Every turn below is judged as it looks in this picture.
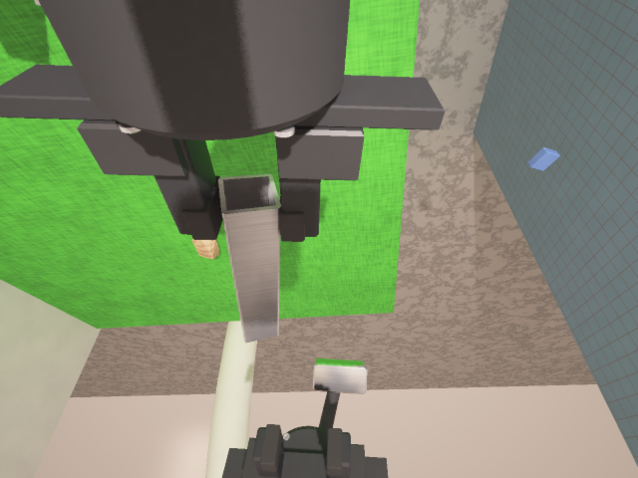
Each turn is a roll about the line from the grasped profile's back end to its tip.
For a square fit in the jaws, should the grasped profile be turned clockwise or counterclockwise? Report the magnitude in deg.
16° clockwise
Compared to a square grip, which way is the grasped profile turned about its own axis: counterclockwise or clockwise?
Counterclockwise
